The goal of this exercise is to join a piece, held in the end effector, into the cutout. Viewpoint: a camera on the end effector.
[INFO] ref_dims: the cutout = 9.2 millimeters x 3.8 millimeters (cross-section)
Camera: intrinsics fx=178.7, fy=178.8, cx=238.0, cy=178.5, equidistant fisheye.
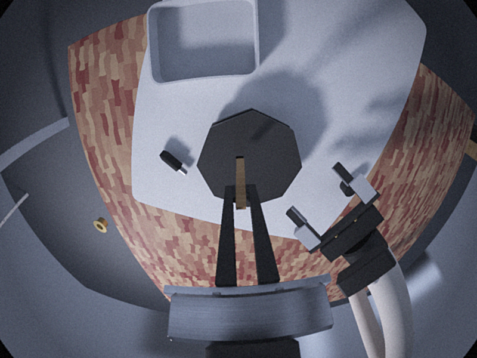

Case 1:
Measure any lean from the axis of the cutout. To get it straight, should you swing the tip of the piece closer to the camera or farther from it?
farther

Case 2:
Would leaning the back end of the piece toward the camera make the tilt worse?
No

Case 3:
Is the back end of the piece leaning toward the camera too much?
No

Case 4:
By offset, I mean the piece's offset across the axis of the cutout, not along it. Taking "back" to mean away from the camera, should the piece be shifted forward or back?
back

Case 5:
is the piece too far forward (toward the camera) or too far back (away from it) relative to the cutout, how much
too far forward, 3.0 mm

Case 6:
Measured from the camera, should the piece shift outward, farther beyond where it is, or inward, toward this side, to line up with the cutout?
Outward
